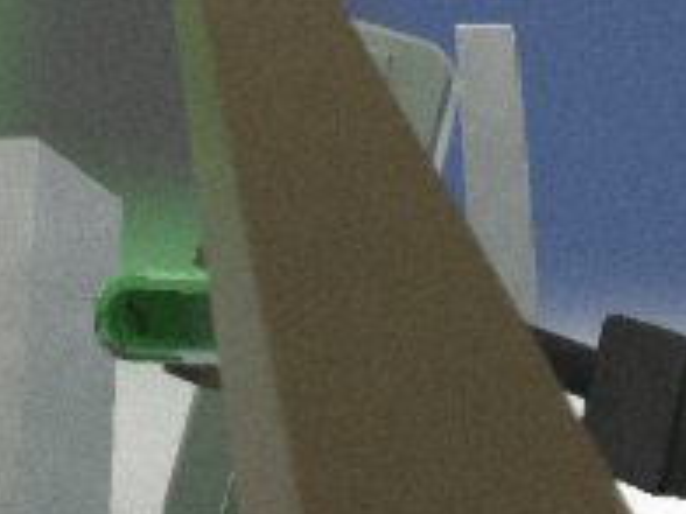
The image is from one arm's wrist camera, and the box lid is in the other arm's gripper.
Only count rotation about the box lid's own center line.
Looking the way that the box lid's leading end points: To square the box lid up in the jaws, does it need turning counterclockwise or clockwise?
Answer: Counterclockwise
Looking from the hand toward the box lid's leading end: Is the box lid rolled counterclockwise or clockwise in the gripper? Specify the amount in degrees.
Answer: Clockwise, 16°
